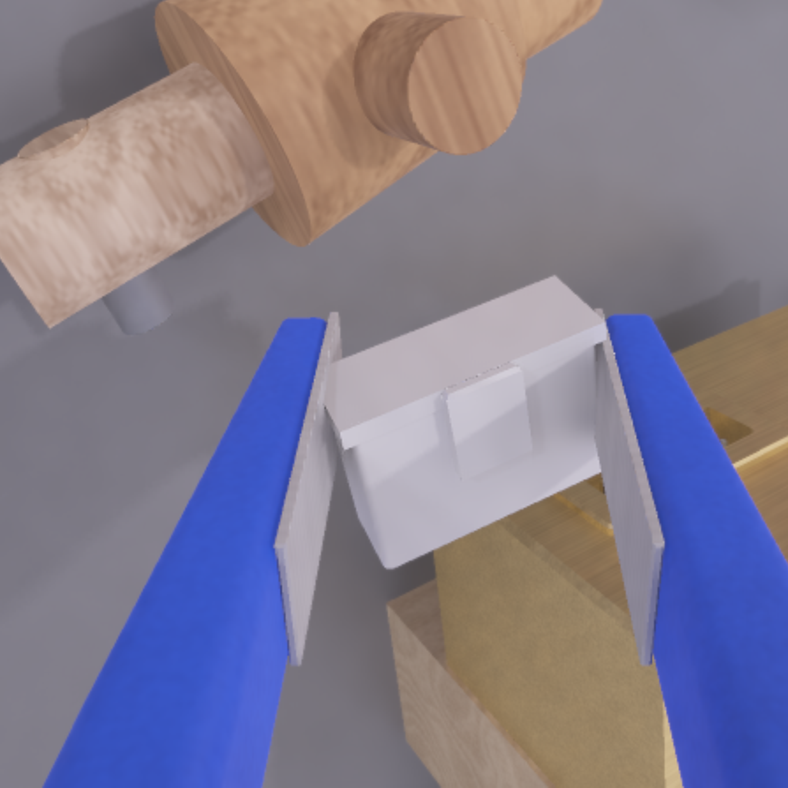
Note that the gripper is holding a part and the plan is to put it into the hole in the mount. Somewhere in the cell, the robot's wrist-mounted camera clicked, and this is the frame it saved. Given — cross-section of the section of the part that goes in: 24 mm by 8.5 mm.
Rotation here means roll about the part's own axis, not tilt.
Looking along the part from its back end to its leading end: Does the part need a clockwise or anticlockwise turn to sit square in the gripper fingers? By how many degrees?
Clockwise, 25°

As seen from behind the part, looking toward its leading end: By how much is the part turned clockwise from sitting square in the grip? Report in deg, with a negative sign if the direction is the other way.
-25
